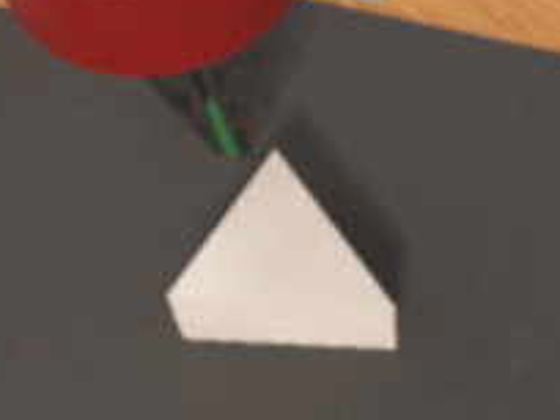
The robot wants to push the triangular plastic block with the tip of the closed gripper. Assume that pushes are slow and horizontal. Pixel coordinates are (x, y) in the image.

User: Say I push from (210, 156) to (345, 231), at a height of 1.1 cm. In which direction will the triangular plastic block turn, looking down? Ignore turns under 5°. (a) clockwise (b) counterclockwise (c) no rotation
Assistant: a
